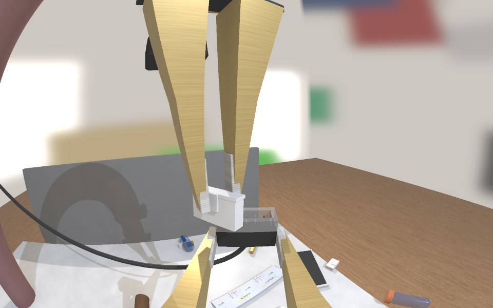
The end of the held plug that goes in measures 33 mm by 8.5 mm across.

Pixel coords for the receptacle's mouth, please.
x=246, y=214
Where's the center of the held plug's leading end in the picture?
x=216, y=221
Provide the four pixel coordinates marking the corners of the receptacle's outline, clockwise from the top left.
x=222, y=210, x=270, y=210, x=272, y=217, x=220, y=218
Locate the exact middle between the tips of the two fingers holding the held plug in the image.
x=218, y=205
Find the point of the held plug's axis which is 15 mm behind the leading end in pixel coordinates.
x=216, y=199
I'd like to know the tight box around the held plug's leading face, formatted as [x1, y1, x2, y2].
[193, 212, 242, 232]
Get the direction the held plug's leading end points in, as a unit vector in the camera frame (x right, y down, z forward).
[-0.03, 0.99, 0.10]
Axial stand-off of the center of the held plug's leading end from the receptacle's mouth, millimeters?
2.1 mm
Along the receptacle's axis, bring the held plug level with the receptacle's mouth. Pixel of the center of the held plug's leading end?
x=217, y=224
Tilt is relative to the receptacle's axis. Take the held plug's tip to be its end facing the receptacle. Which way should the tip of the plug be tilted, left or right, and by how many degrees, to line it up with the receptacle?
Right, 3 degrees
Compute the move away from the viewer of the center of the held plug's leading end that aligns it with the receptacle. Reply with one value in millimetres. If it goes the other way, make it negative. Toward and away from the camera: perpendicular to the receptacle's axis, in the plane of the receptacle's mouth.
+9.7
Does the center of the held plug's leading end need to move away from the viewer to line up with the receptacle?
Yes
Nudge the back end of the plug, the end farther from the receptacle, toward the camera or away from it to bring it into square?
Toward the camera
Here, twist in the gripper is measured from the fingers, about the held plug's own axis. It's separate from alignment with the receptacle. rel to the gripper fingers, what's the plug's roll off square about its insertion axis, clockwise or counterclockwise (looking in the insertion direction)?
counterclockwise
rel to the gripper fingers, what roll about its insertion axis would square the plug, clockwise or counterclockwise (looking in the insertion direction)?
clockwise
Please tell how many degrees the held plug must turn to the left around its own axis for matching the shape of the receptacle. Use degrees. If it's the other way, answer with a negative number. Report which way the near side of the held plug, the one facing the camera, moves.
-32
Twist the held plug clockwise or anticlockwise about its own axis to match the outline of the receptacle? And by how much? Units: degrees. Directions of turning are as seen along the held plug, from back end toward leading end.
32° anticlockwise
